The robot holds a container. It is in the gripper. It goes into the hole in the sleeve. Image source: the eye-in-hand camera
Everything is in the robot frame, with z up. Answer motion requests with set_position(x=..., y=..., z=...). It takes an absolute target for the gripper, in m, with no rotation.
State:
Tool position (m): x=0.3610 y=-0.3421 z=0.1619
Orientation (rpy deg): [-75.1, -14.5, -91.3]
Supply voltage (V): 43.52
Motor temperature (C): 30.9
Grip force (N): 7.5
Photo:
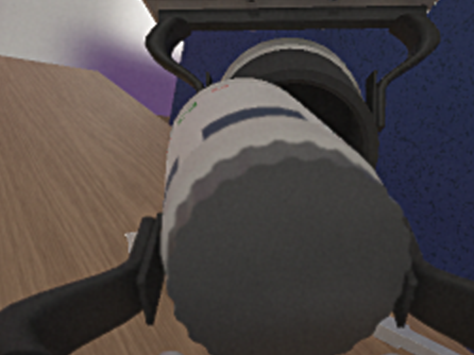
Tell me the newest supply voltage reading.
43.52 V
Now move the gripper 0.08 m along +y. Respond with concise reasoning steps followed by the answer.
Now at x=0.3610 y=-0.3421 z=0.1619
Move by x=0.0000 y=0.0800 z=0.0000
x: 0.3610 + 0.0000 = 0.3610
y: -0.3421 + 0.0800 = -0.2621
z: 0.1619 + 0.0000 = 0.1619
Answer: set_position(x=0.3610, y=-0.2621, z=0.1619)
